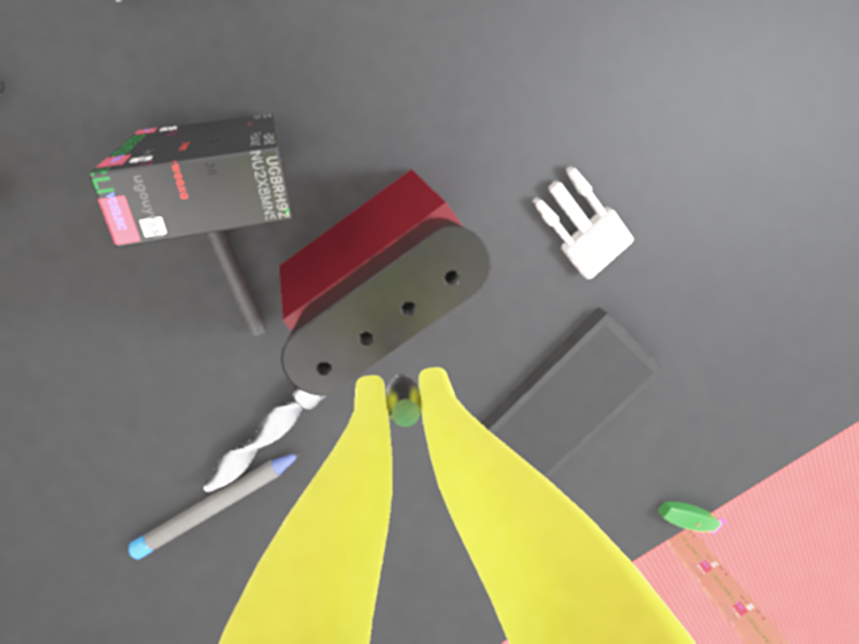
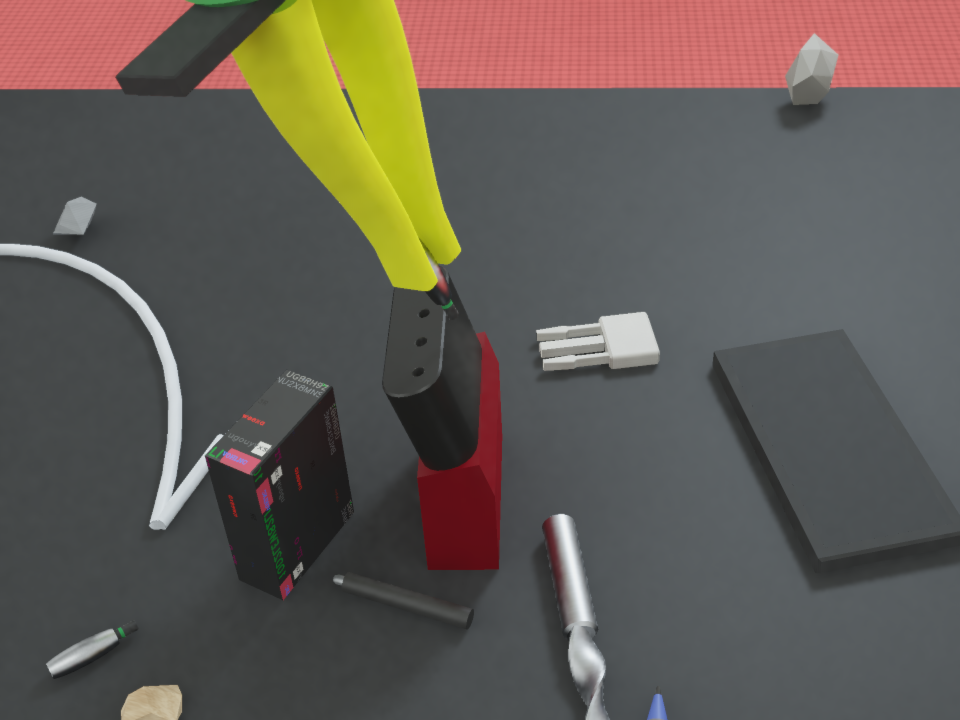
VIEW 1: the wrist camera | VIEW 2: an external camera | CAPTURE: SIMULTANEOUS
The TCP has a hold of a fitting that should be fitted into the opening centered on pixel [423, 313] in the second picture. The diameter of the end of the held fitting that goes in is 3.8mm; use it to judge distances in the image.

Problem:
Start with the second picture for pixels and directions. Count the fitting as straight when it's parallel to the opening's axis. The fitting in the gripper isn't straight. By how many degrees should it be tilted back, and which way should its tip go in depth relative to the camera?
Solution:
5.5°, tip away from the camera

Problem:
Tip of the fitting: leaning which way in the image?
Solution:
Right

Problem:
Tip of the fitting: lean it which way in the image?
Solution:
Left

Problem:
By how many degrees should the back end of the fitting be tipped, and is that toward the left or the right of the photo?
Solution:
5.0°, toward the right.

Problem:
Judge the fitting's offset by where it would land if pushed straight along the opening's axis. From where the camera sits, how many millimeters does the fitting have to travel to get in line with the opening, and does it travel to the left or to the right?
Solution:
8.7 mm, to the left

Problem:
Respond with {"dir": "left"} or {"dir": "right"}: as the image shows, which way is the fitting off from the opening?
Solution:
{"dir": "right"}

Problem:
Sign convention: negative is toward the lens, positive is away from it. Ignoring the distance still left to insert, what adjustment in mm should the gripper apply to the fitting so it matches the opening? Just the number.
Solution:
16.8
